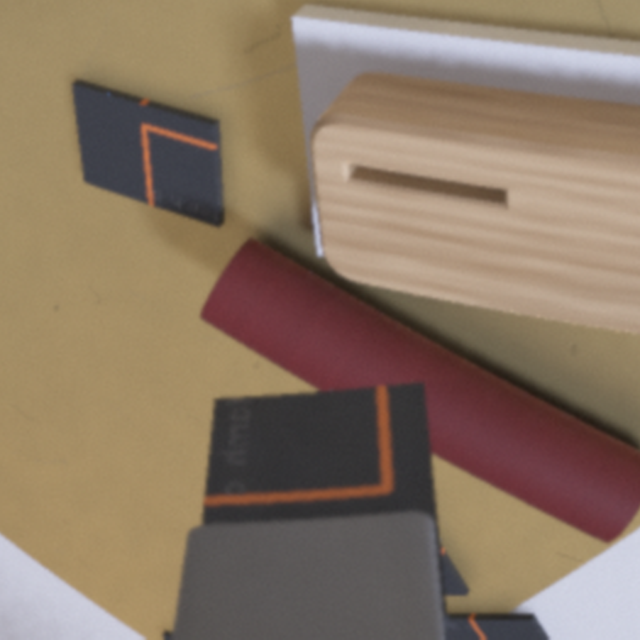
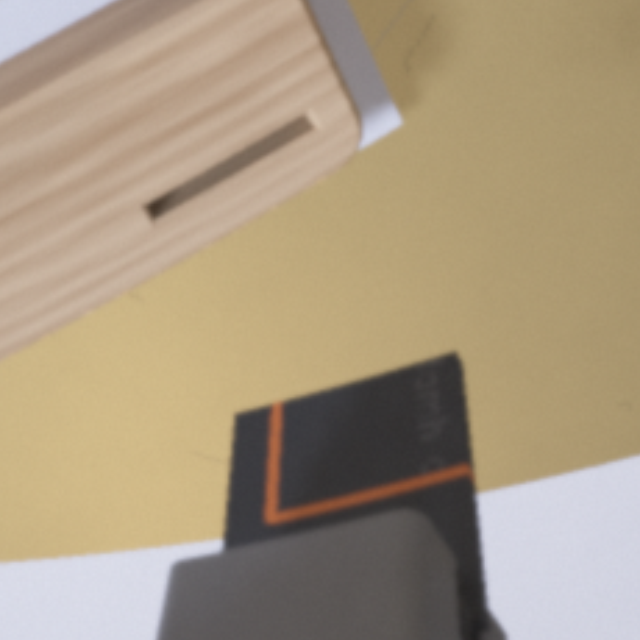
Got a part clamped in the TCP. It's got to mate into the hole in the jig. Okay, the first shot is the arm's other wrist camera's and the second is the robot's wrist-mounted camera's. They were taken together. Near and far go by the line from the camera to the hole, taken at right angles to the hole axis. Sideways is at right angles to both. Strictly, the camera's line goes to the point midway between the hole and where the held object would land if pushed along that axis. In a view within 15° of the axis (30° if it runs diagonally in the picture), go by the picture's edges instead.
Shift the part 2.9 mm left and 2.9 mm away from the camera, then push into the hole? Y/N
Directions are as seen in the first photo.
No. Tilt the part's back end 22 deg left and 11 deg away from the camera, pivoting on its leading end. Then make that move, and slide it straight in.
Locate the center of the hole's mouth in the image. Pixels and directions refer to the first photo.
(423, 185)
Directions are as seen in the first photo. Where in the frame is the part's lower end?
(319, 396)
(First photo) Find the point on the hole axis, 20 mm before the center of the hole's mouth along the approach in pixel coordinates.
(372, 268)
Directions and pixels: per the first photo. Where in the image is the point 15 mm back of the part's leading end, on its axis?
(319, 496)
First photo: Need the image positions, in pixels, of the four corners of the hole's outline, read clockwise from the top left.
(346, 165), (504, 191), (504, 206), (347, 179)
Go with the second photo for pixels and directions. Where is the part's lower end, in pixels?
(346, 389)
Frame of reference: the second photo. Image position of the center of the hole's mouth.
(232, 167)
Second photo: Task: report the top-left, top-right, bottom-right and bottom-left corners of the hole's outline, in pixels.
(146, 206), (309, 113), (317, 128), (155, 221)
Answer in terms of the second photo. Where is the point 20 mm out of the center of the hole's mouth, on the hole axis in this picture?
(286, 242)
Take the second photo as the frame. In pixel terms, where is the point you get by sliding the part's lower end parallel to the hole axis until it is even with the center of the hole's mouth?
(211, 189)
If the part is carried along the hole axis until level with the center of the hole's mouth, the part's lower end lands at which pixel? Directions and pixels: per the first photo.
(448, 182)
